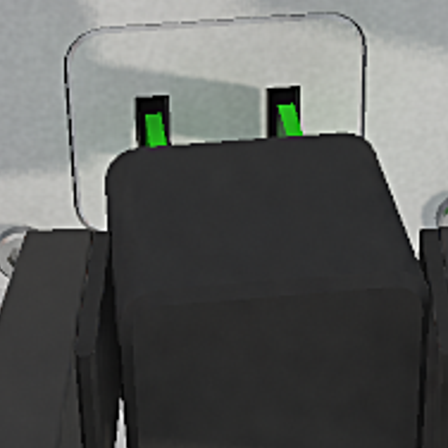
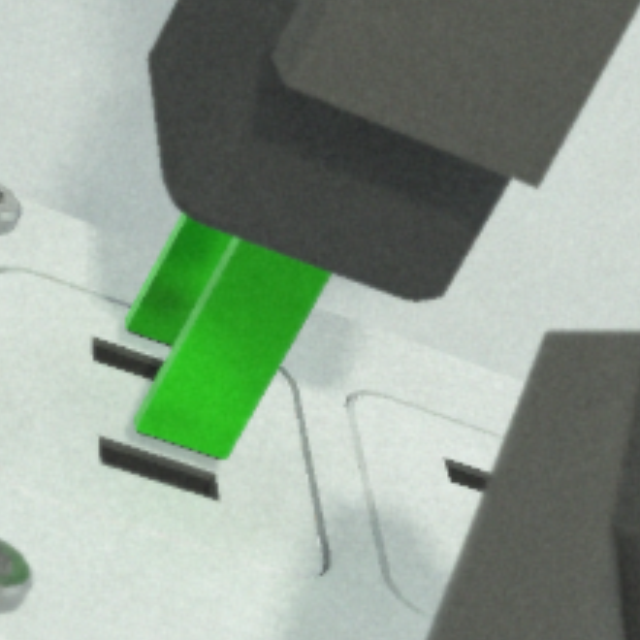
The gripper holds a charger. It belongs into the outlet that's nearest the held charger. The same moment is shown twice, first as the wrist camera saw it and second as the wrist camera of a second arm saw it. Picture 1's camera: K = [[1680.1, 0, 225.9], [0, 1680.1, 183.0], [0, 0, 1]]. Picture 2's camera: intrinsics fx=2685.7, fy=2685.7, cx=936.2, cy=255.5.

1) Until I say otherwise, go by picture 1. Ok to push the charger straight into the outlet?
Yes. It's lined up and straight, so push it straight in.
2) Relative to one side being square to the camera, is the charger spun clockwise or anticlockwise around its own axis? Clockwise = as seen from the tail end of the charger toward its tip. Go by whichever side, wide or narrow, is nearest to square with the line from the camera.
Clockwise
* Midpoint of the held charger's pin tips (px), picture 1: (219, 136)
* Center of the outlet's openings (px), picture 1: (218, 128)
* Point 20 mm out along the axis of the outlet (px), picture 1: (243, 237)
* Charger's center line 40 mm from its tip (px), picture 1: (278, 389)
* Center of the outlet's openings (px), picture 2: (153, 416)
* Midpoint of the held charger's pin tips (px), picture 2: (172, 391)
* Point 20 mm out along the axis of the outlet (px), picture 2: (288, 172)
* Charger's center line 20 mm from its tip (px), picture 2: (308, 146)
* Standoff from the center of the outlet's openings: 2.1 mm
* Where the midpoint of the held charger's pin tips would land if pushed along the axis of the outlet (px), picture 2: (158, 417)
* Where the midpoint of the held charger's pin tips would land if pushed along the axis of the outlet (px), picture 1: (217, 125)
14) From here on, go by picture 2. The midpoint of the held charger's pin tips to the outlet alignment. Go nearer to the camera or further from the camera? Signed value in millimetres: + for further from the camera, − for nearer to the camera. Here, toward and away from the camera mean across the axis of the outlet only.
-0.2
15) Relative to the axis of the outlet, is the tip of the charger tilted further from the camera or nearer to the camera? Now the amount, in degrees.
0°
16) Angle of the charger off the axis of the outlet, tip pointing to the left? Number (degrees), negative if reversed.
0
